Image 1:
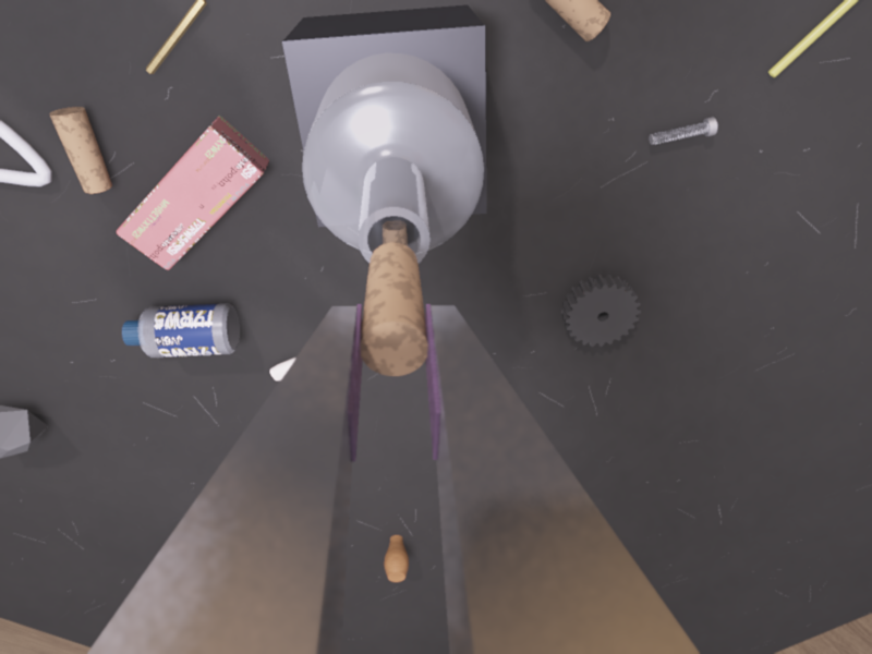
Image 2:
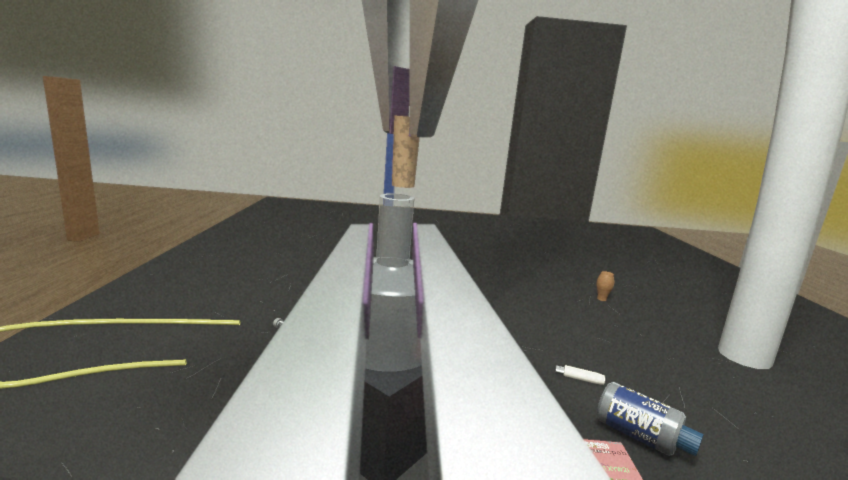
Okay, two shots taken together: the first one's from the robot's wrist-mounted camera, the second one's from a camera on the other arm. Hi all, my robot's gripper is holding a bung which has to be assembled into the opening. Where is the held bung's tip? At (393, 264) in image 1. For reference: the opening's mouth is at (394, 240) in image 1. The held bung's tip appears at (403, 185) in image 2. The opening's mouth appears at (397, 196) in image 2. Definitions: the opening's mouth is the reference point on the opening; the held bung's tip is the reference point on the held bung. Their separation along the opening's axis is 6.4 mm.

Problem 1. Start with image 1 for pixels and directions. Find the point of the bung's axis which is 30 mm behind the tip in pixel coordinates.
(394, 325)
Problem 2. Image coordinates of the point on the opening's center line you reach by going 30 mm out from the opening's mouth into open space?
(394, 296)
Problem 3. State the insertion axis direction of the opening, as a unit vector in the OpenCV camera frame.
[-0.06, -0.58, 0.81]
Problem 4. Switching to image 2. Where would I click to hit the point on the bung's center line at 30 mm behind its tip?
(406, 134)
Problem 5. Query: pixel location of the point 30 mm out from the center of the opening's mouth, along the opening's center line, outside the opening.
(400, 145)
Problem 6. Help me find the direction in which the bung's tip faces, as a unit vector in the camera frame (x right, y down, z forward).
[-0.08, 0.96, 0.27]
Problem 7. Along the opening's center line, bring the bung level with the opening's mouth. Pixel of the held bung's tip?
(402, 196)
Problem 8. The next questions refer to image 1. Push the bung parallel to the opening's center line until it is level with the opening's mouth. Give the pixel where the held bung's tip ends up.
(393, 253)
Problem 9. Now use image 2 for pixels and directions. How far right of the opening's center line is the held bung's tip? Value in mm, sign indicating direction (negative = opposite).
3.1
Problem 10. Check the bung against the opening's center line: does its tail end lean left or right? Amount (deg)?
0°
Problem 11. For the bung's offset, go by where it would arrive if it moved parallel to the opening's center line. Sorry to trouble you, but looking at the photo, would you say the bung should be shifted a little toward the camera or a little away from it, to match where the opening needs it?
toward
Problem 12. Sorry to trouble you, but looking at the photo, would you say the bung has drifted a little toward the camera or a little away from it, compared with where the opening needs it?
away
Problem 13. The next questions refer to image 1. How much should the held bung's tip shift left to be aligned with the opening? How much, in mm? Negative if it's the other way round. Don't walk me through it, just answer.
-0.1
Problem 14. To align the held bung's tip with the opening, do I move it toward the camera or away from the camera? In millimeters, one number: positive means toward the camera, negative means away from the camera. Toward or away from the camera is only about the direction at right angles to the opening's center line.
4.2
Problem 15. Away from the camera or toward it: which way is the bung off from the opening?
away
